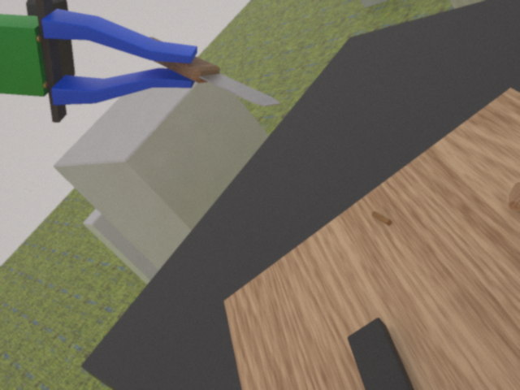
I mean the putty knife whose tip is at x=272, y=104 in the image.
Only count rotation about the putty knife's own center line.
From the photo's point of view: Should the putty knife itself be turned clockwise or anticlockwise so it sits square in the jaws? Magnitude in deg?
Anticlockwise, 8.5°
